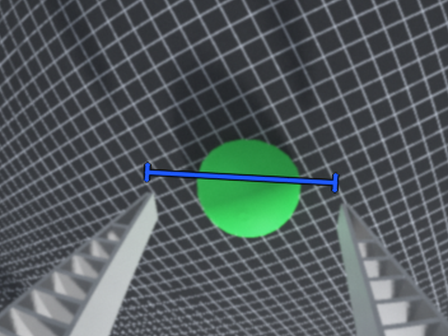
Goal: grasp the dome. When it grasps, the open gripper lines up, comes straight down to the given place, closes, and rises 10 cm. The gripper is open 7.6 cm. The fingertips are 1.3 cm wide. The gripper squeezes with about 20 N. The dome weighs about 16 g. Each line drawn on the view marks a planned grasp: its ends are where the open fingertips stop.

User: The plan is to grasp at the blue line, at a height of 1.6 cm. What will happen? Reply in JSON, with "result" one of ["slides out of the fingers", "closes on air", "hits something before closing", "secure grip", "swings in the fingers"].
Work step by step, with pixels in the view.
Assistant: Open fingertips: (147, 172) and (335, 182)
Way in: clear.
The fingers overlap it by 0.6 cm from their tips.
They meet a corner or a slope.
That's too steep for friction to hold.
Answer: {"result": "slides out of the fingers"}
